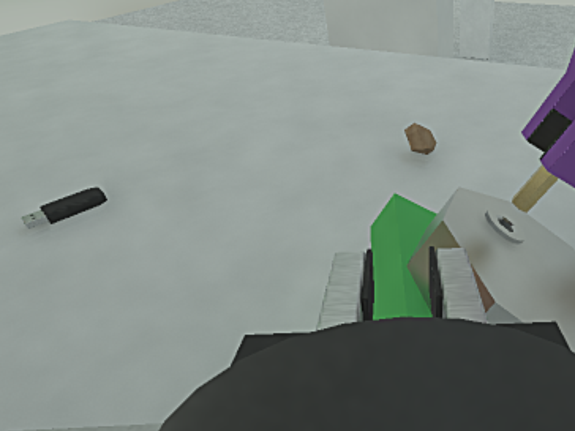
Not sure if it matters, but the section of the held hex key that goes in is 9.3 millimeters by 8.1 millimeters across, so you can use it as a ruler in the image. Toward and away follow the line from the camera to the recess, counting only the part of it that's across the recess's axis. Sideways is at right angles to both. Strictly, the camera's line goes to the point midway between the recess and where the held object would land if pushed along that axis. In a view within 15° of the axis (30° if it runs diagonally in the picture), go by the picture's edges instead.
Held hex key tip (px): (519, 205)
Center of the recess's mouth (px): (506, 223)
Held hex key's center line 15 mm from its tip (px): (542, 180)
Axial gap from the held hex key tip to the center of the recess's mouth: 10 mm
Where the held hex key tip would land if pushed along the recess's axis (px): (504, 222)
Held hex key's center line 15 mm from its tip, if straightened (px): (542, 179)
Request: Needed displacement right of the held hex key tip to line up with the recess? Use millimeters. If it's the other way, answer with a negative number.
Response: 1
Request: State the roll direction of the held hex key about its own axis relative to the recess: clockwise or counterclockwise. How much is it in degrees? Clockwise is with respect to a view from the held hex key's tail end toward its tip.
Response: Can't tell exactly from this view: somewhere between 45° clockwise and 11° clockwise. I'd look again from closer, or from another side.
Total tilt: 2°
